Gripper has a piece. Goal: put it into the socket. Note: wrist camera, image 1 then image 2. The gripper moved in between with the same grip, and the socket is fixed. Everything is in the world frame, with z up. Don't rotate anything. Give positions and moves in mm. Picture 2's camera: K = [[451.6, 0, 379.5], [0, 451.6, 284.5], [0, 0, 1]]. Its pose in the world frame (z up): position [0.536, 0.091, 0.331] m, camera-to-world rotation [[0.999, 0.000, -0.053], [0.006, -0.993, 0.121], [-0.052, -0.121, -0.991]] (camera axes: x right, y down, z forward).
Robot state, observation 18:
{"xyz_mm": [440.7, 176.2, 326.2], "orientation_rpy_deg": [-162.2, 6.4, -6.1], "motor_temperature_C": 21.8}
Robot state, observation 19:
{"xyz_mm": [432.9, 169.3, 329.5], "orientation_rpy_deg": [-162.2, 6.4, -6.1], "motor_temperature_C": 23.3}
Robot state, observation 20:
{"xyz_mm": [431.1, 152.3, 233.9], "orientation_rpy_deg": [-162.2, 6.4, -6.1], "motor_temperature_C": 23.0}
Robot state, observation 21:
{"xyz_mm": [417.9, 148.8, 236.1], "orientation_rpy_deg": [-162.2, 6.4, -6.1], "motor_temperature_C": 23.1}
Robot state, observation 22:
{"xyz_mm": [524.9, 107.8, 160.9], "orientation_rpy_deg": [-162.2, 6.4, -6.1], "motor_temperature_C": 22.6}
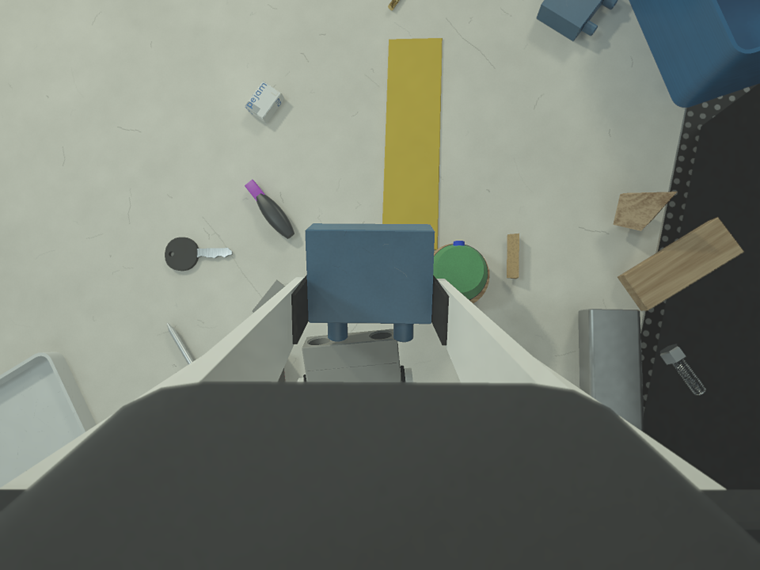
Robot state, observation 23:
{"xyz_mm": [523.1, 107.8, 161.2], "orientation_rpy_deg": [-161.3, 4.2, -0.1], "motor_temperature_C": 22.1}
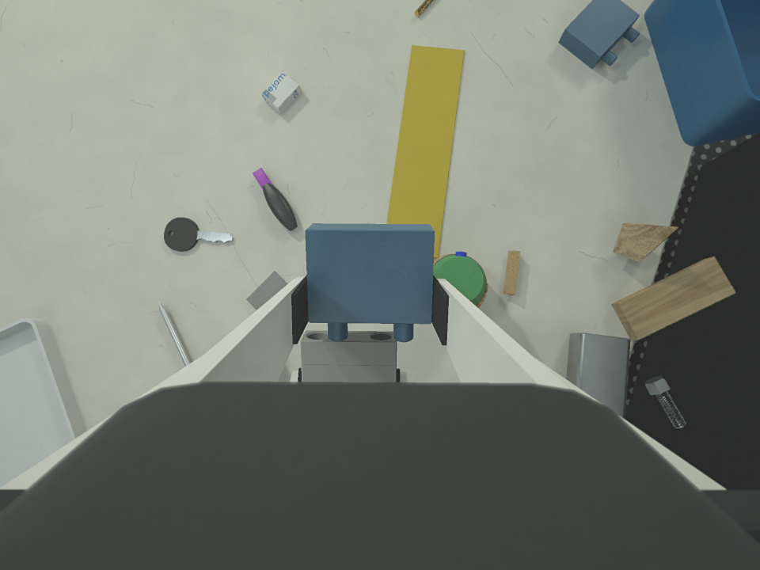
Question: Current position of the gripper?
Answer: [523.1, 107.8, 161.2]
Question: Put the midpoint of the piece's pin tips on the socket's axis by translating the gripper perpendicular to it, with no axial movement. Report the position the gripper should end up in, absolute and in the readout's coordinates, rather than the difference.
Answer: [514.2, 110.7, 153.9]
